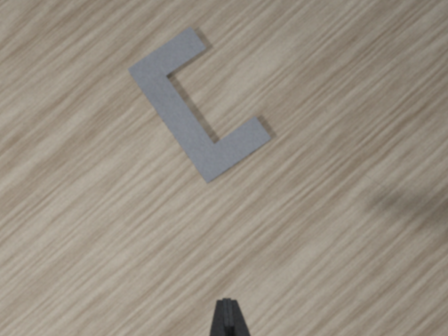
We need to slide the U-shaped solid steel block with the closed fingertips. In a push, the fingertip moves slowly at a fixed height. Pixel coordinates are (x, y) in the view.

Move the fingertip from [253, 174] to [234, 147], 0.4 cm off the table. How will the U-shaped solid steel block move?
It slides along with almost no turn.
